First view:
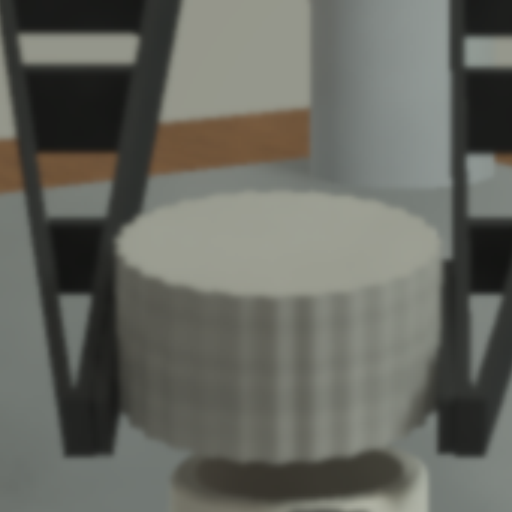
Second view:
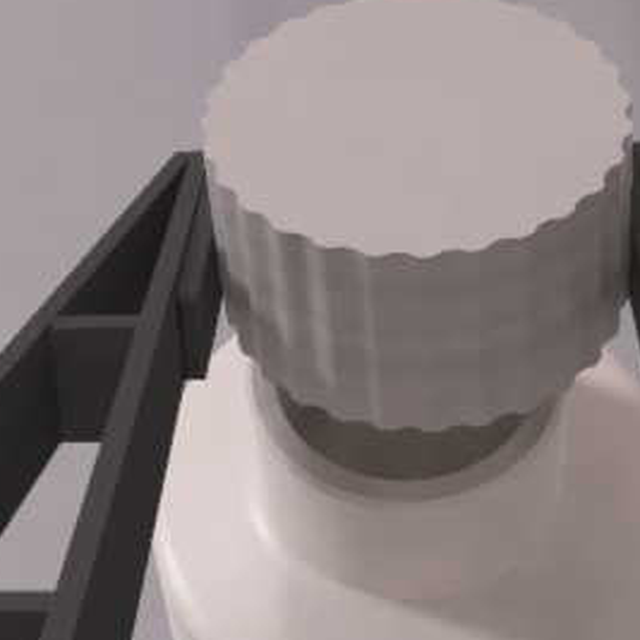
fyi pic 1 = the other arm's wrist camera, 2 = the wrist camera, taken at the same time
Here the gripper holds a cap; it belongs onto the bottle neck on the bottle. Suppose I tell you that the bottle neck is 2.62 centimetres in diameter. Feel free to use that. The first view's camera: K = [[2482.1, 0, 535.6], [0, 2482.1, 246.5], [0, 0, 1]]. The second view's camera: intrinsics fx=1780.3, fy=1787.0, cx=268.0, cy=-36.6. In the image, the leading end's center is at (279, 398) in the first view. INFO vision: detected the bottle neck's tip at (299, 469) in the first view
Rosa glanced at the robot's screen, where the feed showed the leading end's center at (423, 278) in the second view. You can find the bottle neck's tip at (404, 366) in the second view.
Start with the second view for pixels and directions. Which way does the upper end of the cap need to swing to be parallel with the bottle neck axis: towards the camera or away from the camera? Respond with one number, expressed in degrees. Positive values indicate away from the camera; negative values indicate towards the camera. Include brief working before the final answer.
If it were straight, the cap would be seen about 40° from end-on
It's seen about 47° from end-on
Its upper end leans 47 - 40 = 7° away from the camera, so its leading end points towards the camera
Final answer: -7
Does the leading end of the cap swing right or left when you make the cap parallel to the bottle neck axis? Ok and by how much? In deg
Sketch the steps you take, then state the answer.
Leading end at (423, 278)
10 mm back along its center line: (418, 181)
If it were straight, that would be at (420, 192)
The difference has a component of 1.4 px left
At about 13.16 px/mm, that's 1.4 / 13.16 = 0.1 mm
Its upper end leans asin(0.1 / 10) = 1° that way, so its leading end points right
Final answer: Left, 1 deg
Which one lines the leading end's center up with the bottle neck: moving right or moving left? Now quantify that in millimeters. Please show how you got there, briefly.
Leading end at (423, 278), bottle neck at (404, 366)
Gap along the axis ≈ 8.2 mm
Pushed straight on, it lands at (426, 343)
Its miss has a component of 22.4 px right
Scale that way ≈ 12.21 px/mm
Offset = 22.4 / 12.21 = 1.8 mm
Final answer: Left, 1.8 mm
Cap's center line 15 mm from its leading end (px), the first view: (279, 257)
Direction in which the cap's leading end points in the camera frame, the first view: [-0.03, 0.94, 0.33]
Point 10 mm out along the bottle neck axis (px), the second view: (400, 287)
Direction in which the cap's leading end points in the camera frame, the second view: [0.09, 0.84, 0.54]
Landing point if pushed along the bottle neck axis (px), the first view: (280, 476)
